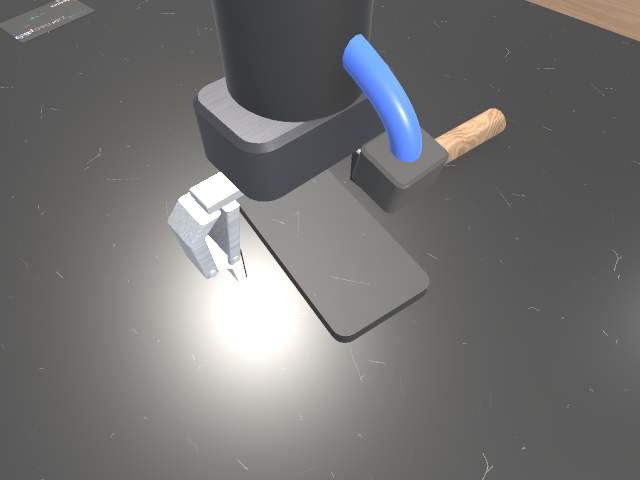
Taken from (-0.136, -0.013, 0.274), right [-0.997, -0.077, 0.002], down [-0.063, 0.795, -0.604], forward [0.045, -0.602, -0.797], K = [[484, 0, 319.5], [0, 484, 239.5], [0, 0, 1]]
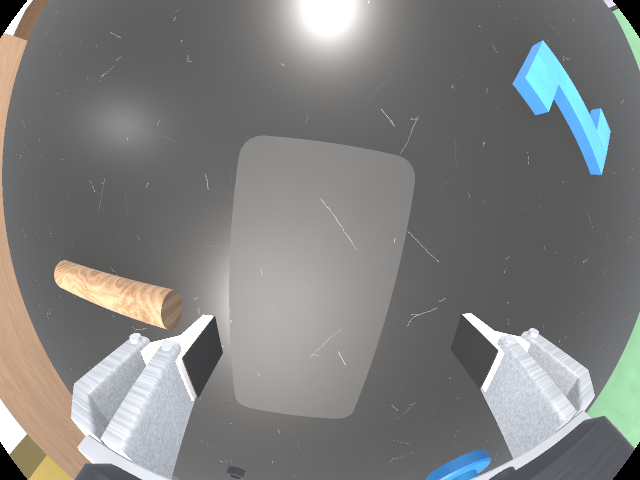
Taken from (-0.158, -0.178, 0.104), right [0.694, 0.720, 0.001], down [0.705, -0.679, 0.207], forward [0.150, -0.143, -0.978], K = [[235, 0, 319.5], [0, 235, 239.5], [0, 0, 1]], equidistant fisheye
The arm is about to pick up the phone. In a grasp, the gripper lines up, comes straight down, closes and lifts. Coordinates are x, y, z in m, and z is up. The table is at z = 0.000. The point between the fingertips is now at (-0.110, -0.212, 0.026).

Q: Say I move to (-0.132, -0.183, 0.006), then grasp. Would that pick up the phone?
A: No.

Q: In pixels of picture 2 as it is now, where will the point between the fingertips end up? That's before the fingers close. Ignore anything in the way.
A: (352, 242)
